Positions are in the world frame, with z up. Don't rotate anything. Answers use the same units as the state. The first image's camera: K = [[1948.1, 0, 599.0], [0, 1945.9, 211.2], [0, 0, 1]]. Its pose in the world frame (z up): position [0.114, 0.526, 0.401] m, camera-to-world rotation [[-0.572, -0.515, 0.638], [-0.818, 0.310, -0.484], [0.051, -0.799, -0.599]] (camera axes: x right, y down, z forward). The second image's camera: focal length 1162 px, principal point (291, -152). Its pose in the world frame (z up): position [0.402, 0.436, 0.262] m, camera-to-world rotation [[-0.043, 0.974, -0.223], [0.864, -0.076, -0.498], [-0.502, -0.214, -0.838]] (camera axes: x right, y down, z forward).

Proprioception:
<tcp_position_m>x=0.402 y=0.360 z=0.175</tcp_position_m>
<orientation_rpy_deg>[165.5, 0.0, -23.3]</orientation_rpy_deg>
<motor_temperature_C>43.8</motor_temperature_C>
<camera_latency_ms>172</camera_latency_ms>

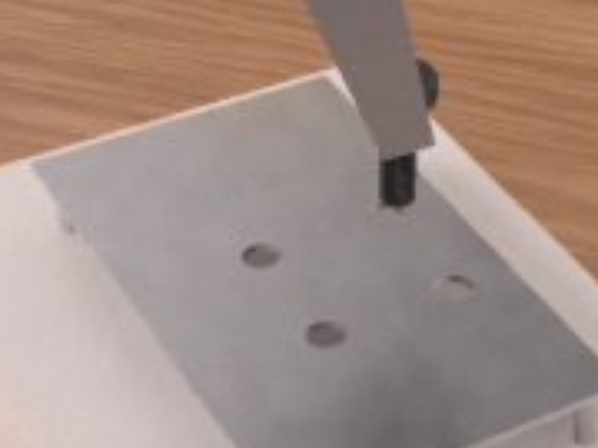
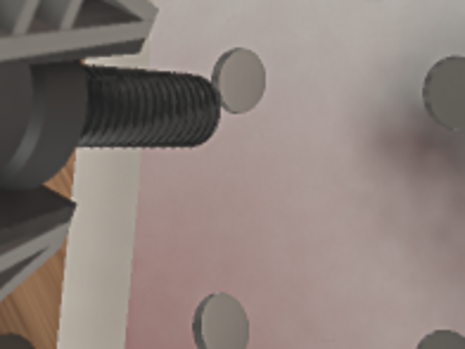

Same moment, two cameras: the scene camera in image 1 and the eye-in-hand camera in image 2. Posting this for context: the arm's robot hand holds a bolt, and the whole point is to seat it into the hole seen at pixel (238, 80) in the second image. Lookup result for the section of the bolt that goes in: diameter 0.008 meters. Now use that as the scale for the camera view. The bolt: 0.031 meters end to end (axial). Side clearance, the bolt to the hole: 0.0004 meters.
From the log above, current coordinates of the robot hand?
x=0.402 y=0.360 z=0.175
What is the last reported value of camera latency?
172 ms
